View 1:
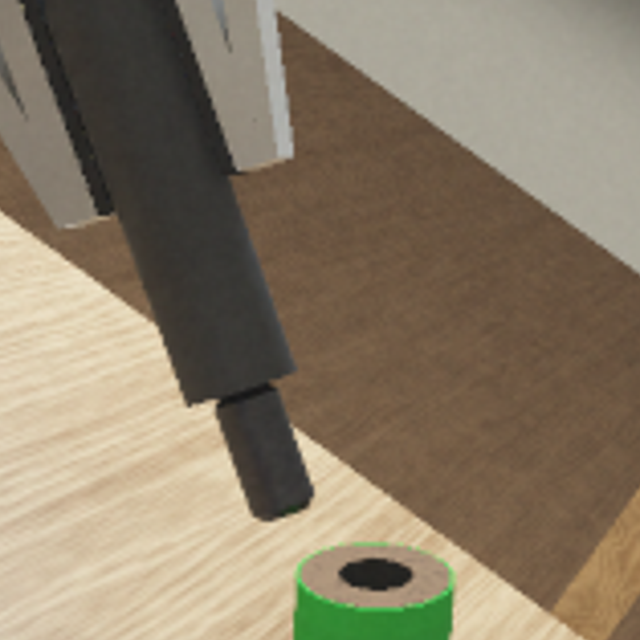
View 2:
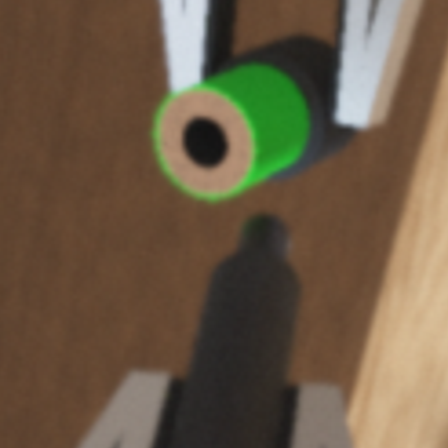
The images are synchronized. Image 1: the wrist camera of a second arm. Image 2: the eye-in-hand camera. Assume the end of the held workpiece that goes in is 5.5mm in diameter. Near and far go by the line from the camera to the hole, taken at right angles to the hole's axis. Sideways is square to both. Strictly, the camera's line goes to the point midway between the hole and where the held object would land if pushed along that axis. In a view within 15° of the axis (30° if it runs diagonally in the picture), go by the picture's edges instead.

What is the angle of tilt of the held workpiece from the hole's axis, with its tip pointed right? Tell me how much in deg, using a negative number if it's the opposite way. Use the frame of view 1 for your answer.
+21.1

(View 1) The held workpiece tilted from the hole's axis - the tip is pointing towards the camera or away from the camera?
towards

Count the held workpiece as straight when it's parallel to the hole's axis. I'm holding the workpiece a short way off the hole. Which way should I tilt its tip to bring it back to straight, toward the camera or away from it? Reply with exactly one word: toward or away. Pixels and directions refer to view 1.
away

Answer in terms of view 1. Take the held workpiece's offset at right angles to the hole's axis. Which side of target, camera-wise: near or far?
Far.

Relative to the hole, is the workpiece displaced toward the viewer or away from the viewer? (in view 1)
Away from the viewer
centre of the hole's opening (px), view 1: (376, 574)
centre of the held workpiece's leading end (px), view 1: (287, 514)
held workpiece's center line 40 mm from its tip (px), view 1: (119, 44)
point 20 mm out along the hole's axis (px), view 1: (388, 334)
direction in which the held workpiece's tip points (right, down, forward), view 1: [0.30, 0.94, 0.15]
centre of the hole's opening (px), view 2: (205, 142)
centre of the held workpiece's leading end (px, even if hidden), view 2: (266, 231)
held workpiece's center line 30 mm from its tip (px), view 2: (232, 405)
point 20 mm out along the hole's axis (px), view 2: (95, 191)
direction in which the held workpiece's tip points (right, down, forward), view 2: [-0.03, -0.49, 0.87]
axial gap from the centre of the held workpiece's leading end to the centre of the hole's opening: 1.0 mm
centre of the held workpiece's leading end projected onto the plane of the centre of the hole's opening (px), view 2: (271, 228)
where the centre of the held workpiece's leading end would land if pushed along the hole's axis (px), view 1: (286, 524)

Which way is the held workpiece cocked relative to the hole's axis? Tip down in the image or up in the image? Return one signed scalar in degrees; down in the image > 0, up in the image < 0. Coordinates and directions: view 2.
-23.2

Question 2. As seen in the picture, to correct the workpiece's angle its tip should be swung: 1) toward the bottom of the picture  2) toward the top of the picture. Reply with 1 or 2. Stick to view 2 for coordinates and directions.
1

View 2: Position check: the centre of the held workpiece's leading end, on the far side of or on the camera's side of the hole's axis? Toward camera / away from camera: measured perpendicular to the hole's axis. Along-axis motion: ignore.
camera's side

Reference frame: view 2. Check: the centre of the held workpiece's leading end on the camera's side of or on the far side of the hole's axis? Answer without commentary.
camera's side
